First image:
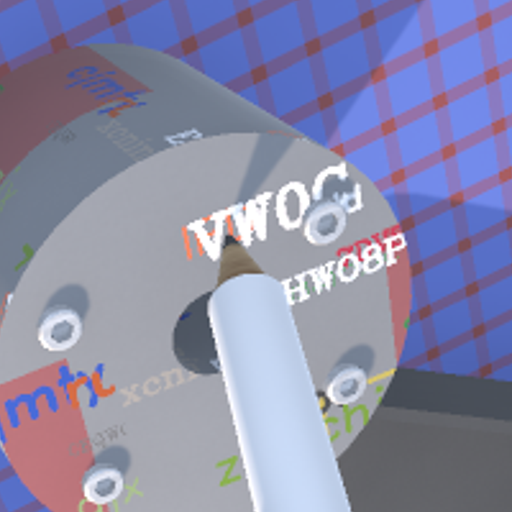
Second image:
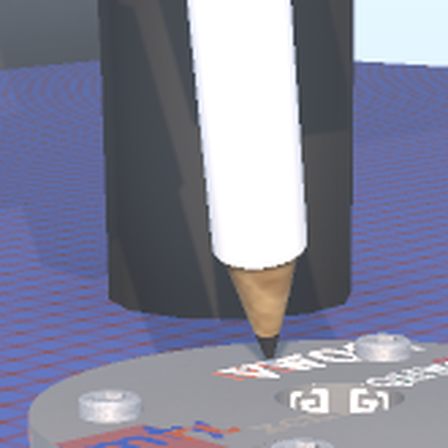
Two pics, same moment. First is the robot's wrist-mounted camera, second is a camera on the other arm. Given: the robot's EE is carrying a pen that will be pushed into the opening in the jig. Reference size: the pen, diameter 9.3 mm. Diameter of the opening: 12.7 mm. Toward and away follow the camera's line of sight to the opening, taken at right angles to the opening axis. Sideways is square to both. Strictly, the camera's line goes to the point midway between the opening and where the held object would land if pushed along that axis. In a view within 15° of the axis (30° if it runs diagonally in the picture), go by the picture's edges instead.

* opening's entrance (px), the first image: (216, 332)
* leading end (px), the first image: (228, 236)
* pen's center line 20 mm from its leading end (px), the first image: (256, 341)
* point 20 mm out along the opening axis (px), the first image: (286, 400)
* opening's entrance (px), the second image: (339, 397)
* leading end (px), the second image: (269, 357)
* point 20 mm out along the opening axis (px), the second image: (342, 188)
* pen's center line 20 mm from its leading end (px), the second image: (254, 181)
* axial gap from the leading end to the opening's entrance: 1.3 mm
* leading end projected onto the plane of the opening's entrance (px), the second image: (269, 369)
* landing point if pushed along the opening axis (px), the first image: (224, 233)

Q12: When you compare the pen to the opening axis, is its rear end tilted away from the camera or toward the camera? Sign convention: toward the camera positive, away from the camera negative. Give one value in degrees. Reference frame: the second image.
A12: 21

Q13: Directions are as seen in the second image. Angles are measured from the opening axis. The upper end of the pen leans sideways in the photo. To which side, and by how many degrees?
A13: Left, 4°

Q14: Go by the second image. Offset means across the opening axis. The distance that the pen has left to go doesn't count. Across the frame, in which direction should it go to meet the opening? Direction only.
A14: right

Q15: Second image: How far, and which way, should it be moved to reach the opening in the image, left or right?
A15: 7.0 mm right

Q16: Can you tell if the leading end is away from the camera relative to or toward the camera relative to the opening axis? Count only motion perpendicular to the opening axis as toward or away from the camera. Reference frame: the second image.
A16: away

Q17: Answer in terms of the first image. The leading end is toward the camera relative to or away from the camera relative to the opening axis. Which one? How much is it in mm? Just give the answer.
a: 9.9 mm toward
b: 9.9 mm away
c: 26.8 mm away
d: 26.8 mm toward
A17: a
